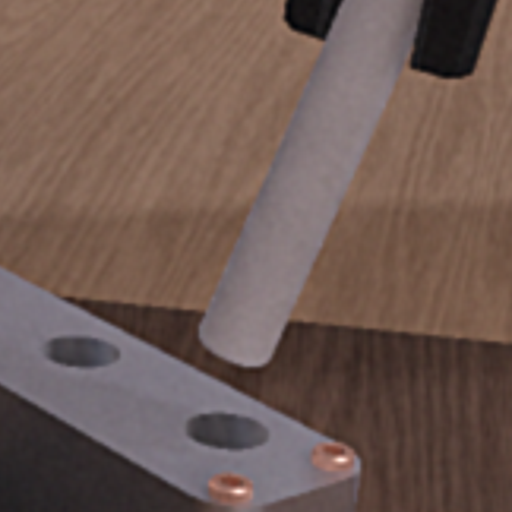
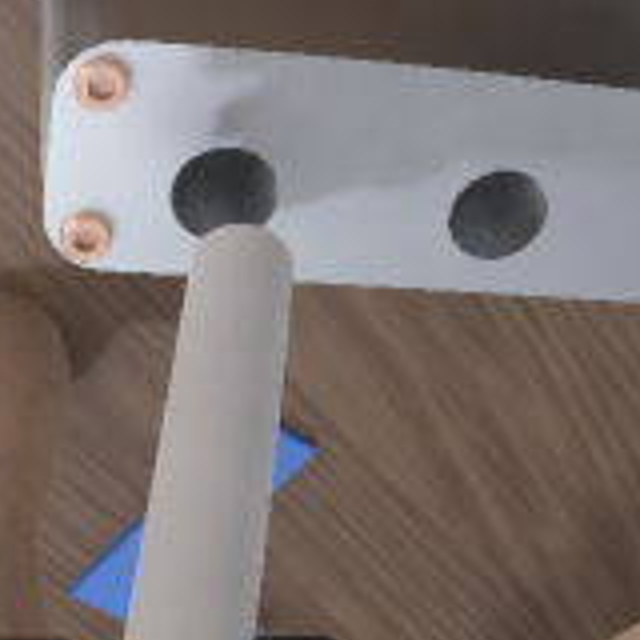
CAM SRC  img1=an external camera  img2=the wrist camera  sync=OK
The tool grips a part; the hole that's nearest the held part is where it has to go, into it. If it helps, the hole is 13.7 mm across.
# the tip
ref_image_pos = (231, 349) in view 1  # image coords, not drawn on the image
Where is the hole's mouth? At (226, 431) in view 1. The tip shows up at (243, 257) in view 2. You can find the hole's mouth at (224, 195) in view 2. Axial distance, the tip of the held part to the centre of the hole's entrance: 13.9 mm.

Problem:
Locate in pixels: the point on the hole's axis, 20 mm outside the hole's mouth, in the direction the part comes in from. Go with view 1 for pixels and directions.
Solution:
(237, 314)
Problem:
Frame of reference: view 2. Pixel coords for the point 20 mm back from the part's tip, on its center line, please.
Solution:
(225, 390)
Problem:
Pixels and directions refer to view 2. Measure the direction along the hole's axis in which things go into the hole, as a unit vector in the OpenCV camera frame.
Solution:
[-0.03, -0.58, 0.81]
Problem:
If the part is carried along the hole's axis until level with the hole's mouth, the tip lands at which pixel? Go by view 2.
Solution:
(229, 196)
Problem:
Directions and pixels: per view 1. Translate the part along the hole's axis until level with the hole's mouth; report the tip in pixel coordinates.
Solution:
(224, 429)
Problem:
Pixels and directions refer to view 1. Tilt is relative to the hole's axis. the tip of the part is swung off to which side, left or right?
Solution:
left
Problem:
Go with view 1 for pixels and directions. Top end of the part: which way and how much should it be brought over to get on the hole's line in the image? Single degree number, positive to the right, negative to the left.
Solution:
-17°
